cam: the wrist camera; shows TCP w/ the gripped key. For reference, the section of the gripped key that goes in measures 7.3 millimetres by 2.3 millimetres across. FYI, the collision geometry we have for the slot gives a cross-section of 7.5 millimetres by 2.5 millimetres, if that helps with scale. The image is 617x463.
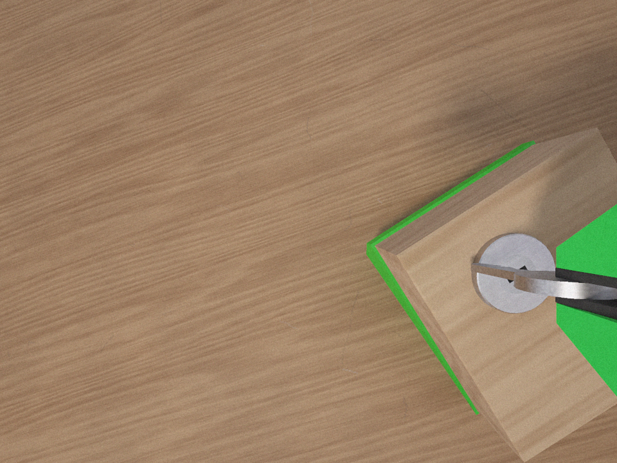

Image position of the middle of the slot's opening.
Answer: (517, 274)
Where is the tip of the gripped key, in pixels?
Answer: (475, 266)
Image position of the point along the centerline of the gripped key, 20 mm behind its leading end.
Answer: (520, 274)
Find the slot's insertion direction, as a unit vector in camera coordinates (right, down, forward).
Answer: [-0.04, -0.06, 1.00]
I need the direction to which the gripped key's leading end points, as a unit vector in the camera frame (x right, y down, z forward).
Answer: [-0.11, -0.01, 0.99]
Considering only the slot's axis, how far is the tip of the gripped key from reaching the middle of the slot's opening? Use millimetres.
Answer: 0 mm
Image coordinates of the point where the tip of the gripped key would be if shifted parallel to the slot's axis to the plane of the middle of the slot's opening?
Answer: (475, 266)
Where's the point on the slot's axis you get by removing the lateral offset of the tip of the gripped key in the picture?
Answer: (517, 274)
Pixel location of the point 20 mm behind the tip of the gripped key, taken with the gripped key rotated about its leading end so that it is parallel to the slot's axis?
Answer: (515, 278)
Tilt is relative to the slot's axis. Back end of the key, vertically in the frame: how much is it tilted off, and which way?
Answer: 4°, up
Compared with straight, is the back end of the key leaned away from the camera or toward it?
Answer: Away from the camera
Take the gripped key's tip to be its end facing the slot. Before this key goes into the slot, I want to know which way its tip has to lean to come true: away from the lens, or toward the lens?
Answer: Away from the lens
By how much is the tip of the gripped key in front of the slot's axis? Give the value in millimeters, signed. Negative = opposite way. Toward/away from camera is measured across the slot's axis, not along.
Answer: 15
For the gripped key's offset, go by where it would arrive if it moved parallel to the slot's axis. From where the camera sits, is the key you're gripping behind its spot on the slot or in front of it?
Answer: In front
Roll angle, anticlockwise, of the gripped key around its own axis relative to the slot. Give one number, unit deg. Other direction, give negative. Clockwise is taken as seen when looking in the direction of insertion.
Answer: -33
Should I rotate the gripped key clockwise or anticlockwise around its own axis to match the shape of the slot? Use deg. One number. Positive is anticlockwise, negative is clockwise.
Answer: 33
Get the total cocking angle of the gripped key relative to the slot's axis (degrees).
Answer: 5
